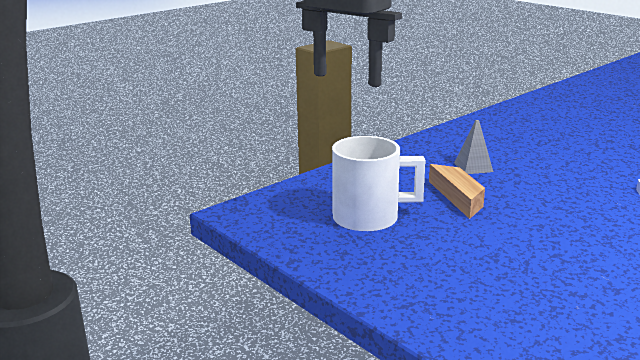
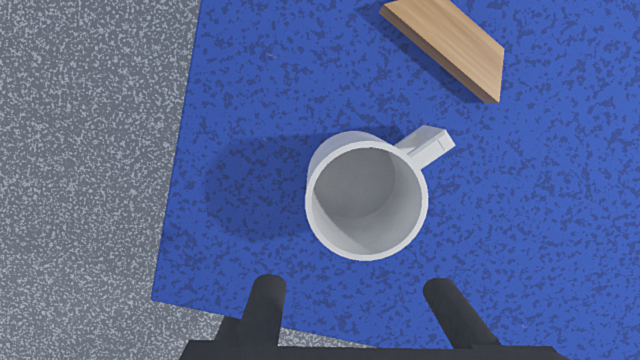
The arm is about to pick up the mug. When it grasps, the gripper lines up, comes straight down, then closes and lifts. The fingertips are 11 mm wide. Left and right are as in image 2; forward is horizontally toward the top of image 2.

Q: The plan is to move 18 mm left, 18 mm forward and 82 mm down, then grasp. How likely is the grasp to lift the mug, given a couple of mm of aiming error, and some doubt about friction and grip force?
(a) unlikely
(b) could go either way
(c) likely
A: b
